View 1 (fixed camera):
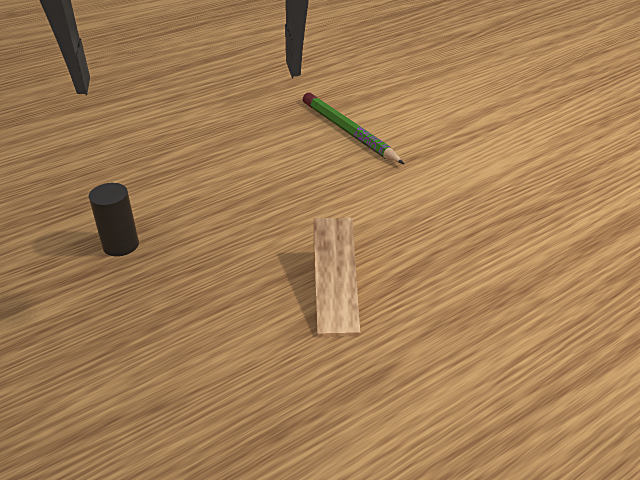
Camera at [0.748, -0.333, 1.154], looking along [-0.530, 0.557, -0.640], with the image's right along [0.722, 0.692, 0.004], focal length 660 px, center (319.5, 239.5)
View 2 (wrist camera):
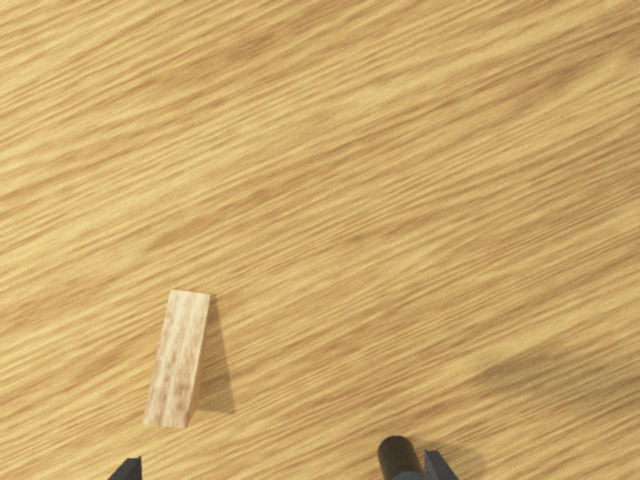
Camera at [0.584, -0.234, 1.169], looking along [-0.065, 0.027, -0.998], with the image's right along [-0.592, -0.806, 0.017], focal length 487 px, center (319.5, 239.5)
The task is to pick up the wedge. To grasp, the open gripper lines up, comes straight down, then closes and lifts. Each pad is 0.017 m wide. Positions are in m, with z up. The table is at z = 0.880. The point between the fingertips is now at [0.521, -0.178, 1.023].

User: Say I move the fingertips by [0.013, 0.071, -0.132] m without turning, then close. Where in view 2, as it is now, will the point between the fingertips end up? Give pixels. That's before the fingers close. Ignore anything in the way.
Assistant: [186, 405]

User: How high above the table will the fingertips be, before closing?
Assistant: 0.011 m

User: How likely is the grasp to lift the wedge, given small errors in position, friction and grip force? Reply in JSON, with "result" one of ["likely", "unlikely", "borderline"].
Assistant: {"result": "likely"}

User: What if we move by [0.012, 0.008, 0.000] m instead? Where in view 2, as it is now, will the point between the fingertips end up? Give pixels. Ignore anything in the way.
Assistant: [239, 464]

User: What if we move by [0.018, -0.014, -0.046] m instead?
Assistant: [292, 359]

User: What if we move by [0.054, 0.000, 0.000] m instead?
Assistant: [177, 341]

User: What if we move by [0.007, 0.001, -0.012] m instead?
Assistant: [271, 444]
